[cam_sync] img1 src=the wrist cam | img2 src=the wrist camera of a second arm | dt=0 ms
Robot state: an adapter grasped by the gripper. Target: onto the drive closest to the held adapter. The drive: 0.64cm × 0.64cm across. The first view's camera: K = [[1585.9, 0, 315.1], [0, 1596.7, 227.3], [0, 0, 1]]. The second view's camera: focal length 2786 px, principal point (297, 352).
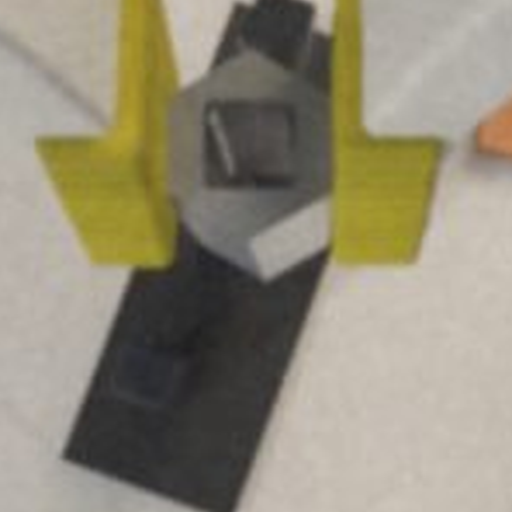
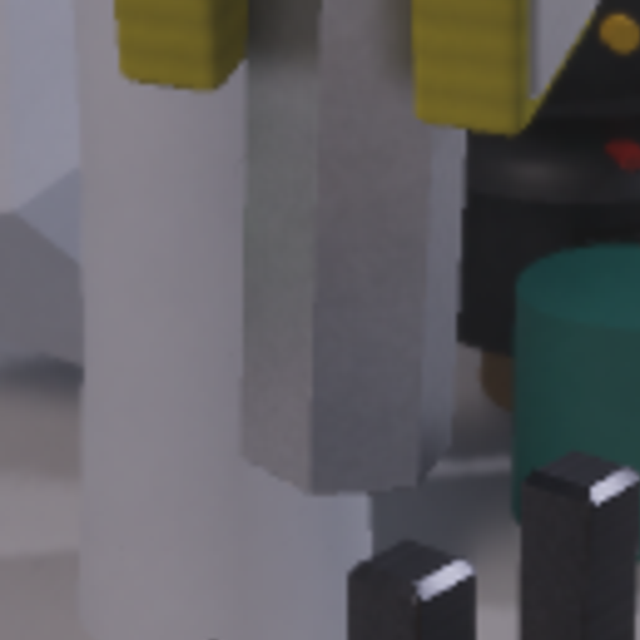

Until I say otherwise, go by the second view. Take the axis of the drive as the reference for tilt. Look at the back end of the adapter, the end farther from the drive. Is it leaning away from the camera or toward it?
Toward it
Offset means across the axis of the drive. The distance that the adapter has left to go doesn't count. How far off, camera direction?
3.6 mm too far from the camera.
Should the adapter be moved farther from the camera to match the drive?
No
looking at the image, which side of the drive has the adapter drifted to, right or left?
left
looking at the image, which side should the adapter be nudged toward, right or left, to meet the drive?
right
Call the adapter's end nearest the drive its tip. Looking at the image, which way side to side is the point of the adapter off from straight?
Left
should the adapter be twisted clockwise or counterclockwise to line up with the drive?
clockwise
